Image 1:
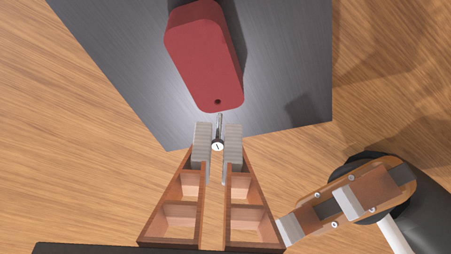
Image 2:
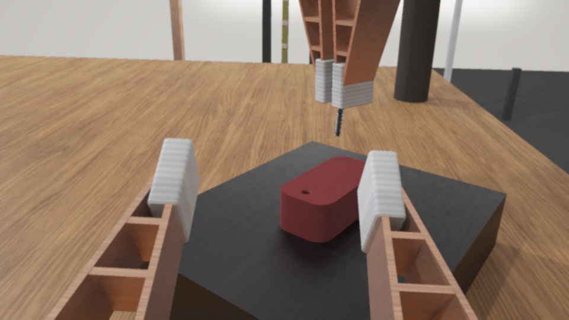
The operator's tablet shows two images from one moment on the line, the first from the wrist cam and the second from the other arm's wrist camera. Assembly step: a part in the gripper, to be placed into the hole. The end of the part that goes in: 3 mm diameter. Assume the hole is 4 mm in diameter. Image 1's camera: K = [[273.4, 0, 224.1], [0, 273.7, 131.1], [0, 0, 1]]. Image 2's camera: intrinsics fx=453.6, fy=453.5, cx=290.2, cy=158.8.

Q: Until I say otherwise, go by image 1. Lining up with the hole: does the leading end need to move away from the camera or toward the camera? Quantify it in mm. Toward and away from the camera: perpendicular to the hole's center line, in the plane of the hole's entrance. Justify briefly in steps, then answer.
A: Image 1: leading end at (219, 114), hole at (218, 102)
Image 2: leading end at (337, 135), hole at (306, 191)
Let g be the gap along the axis, d the offset away from image 1's camera, and s the offset to the right in image 1
s ≈ 1.2 mm
In image 1 it looks 6.4 mm out along the axis: 0.7 g + 0.72 d = 6.4
In image 2 it looks 27.9 mm out along the axis: 0.89 g - 0.27 d - 0.36 s = 27.9
Solving: g = 26.7 mm, d = -17.0 mm
=> Away, 17.0 mm
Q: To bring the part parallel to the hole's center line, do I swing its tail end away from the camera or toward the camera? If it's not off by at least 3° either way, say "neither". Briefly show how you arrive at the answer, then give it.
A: Leading end at (219, 114)
20 mm back along its center line: (217, 143)
If it were straight, that would be at (219, 146)
The difference has a component of 3.2 px toward the camera
At about 1.32 px/mm, that's 3.2 / 1.32 = 2.4 mm
Its tail end leans asin(2.4 / 20) = 7° that way, so its leading end points away from the camera
=> Away
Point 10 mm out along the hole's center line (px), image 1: (217, 114)
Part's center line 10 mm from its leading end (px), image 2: (339, 115)
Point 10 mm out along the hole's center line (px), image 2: (306, 173)
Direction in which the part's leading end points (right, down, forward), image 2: [-0.10, 0.95, 0.29]
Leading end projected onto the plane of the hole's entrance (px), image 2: (334, 184)
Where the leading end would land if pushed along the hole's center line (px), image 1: (220, 80)
